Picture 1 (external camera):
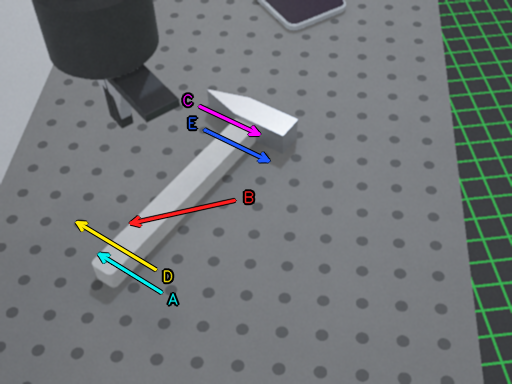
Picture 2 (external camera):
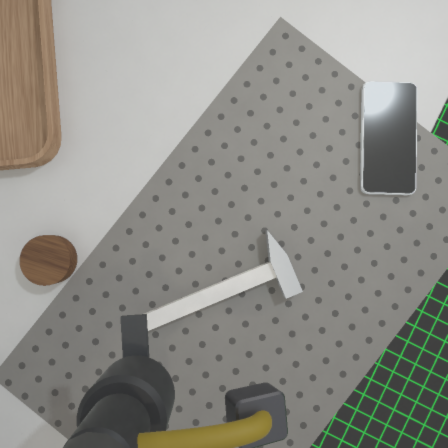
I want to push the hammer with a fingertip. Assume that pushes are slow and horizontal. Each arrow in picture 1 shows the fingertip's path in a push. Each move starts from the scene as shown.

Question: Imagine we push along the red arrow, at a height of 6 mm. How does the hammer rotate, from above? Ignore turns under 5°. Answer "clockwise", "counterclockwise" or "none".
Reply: clockwise

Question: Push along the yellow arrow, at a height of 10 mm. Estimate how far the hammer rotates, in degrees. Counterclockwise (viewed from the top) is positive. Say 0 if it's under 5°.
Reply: -23

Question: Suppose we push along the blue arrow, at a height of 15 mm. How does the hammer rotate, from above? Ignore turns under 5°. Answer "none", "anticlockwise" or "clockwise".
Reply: anticlockwise
